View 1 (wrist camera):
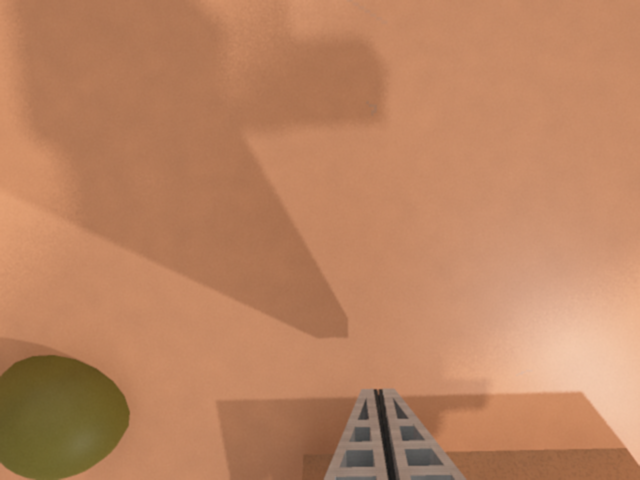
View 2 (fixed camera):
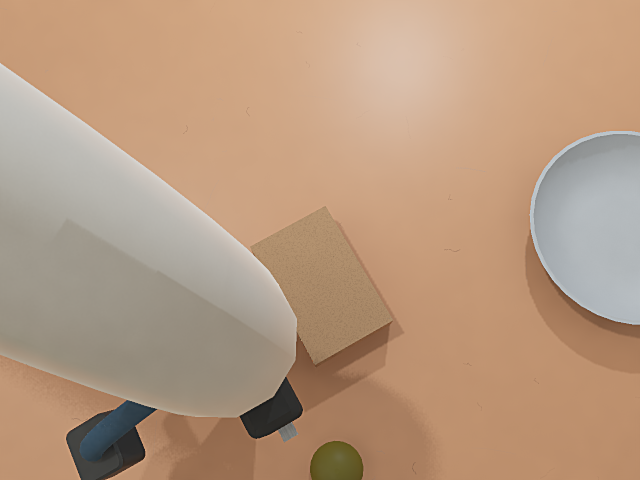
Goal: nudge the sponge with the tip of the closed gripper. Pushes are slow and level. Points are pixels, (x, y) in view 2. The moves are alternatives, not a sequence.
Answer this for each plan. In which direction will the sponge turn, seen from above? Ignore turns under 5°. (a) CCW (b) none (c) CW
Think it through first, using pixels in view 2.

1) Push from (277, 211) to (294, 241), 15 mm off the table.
Center of mass: (320, 286)
The line of the push goes through the center of mass.
That leaves almost no lever to turn it.
Answer: b

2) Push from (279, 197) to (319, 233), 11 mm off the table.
Center of mass: (320, 286)
Looking along the push, its line passes 32 mm left of the center of mass.
Pushing on the left turns it clockwise.
Answer: c

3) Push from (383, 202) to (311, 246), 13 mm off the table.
Center of mass: (320, 286)
Looking along the push, its line passes 32 mm right of the center of mass.
Pushing on the right turns it counterclockwise.
Answer: a

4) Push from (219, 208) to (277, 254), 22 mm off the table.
Center of mass: (320, 286)
Looking along the push, its line passes 2 mm right of the center of mass.
That leaves almost no lever to turn it.
Answer: b

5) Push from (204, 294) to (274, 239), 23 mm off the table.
Center of mass: (320, 286)
Looking along the push, its line passes 51 mm left of the center of mass.
Pushing on the left turns it clockwise.
Answer: c

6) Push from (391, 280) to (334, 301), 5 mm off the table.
Center of mass: (320, 286)
Looking along the push, its line passes 14 mm left of the center of mass.
Pushing on the left turns it clockwise.
Answer: c
